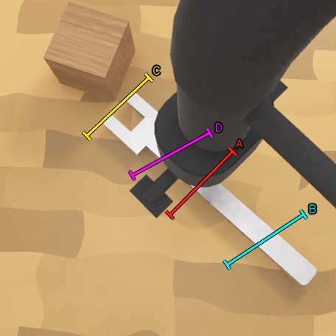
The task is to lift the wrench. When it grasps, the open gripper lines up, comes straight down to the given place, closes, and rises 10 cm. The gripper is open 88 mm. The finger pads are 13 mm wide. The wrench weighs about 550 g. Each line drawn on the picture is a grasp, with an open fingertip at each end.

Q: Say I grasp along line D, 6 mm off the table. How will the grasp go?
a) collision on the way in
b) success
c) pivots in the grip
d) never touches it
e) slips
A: c
